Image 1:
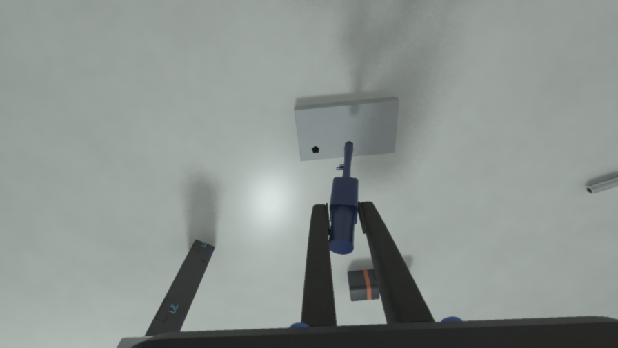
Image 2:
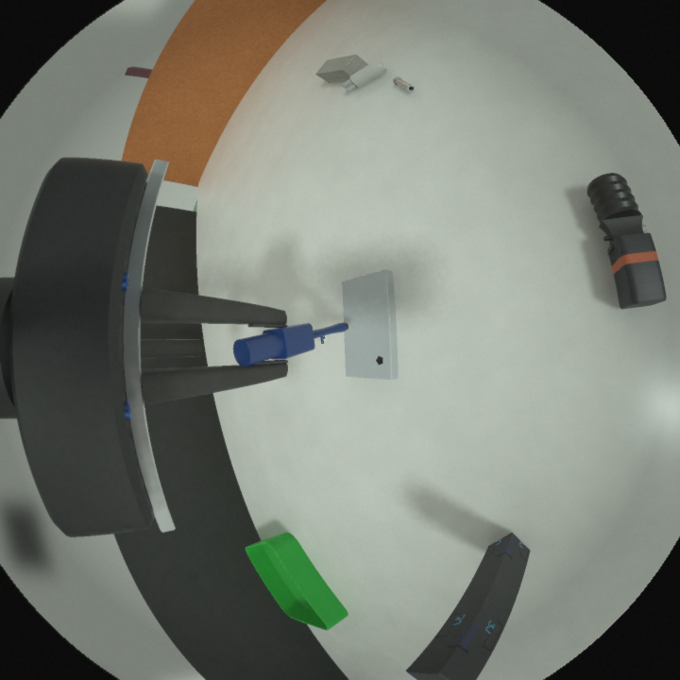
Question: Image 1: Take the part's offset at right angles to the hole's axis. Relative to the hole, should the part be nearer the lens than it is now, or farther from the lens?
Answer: Farther

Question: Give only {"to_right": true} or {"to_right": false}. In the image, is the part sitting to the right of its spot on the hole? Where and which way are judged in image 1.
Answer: {"to_right": true}

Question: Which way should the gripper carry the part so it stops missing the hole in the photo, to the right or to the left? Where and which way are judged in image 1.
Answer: It should carry it to the left.

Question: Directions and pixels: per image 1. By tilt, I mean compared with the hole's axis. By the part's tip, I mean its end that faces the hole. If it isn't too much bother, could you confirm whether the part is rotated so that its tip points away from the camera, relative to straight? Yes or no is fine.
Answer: No

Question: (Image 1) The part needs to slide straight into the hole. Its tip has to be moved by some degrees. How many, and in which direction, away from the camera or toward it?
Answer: 9 degrees, away from the camera.

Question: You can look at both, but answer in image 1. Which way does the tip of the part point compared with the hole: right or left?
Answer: Right
